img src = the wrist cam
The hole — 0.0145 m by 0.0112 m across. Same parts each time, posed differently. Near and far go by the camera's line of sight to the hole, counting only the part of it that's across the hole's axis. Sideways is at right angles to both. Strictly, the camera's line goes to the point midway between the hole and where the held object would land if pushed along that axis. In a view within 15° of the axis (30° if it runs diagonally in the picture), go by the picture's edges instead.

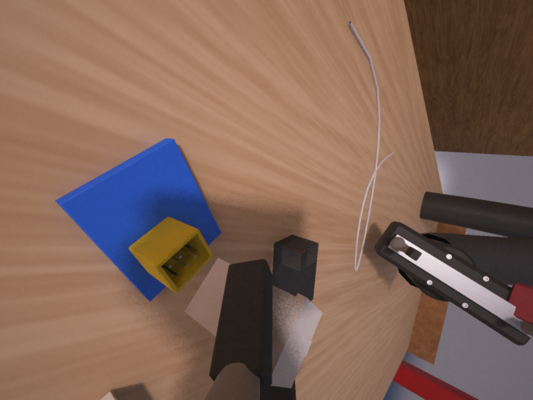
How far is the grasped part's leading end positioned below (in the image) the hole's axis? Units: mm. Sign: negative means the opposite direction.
+3

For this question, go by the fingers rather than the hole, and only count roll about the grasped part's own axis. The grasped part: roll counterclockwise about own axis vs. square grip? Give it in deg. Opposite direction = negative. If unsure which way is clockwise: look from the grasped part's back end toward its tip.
+17

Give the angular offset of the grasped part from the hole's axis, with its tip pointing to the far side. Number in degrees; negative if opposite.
0

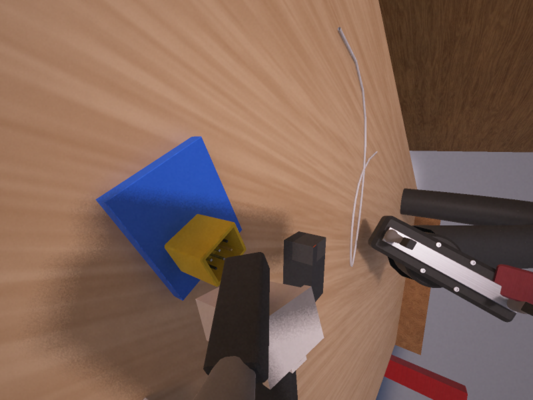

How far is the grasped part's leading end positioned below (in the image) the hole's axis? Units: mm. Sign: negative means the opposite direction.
+14

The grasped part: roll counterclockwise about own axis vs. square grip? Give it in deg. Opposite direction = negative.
-24

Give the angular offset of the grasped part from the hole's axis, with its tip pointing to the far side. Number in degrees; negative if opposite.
+21

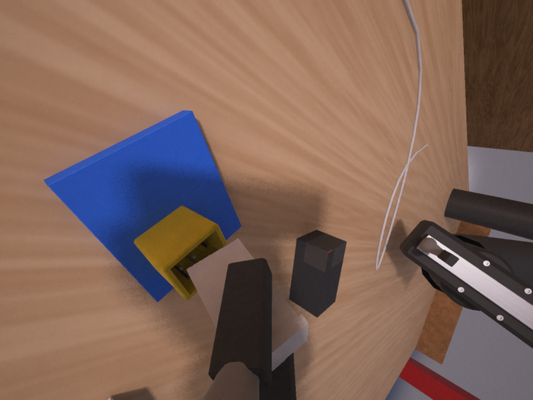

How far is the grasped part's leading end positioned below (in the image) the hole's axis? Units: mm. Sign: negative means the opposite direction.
-2

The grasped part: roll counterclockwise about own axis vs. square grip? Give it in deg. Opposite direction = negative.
-2

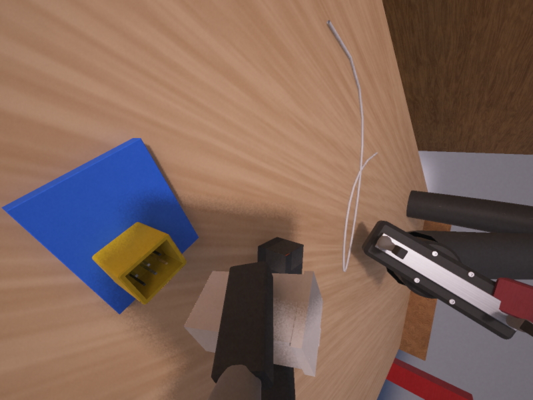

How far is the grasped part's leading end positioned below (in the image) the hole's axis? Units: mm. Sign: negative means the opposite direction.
+2

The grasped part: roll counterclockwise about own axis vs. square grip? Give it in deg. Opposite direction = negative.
0

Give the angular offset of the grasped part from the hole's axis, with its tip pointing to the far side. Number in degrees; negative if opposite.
-2

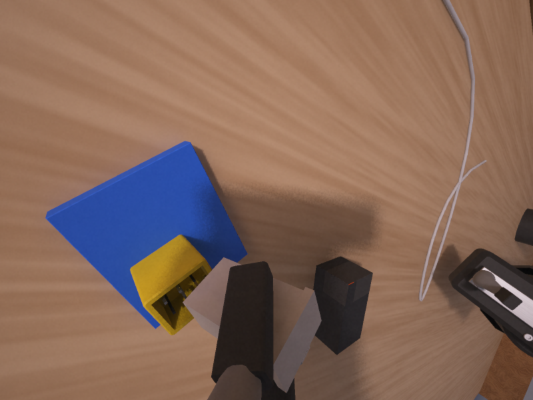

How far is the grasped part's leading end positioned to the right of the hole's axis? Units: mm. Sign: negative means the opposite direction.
+5

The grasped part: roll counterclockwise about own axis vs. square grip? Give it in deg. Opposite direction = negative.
-1

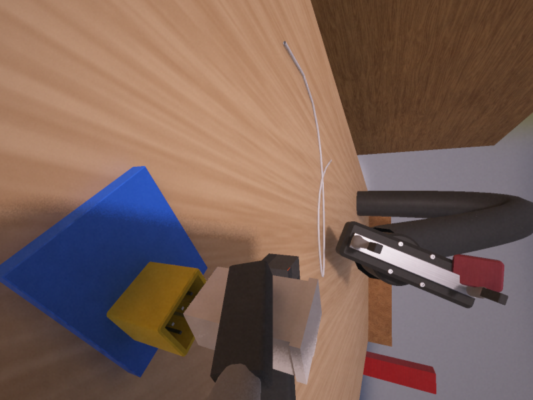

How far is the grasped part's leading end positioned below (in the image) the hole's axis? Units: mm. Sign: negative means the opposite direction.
-2

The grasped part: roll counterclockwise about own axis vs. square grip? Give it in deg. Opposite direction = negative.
-9

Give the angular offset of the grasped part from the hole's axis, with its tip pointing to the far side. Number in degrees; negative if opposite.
-2

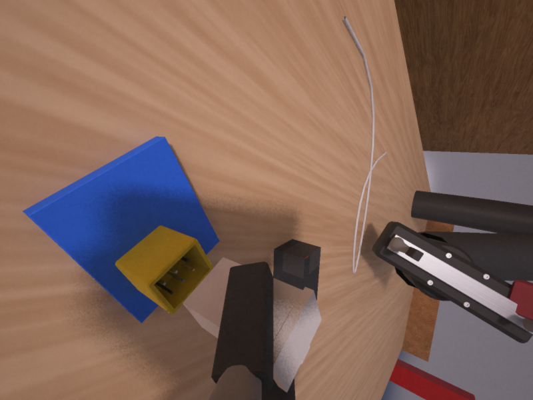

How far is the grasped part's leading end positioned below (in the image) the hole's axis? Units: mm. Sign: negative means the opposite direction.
0

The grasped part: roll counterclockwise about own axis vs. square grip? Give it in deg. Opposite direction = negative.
0

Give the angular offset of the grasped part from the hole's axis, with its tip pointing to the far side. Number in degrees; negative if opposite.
0

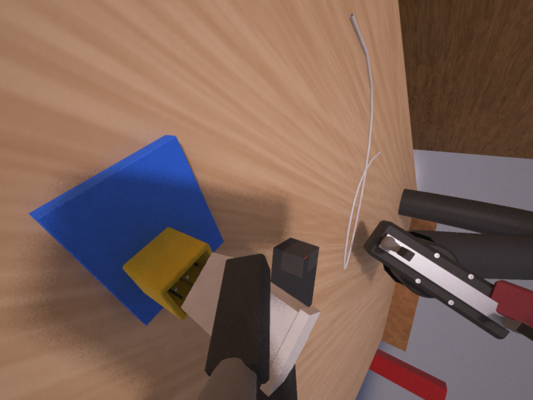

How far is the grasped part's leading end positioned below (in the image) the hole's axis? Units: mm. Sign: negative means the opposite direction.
-2

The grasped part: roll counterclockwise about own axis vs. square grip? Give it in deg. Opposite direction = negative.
+31

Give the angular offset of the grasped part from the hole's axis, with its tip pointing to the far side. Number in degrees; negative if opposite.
-8
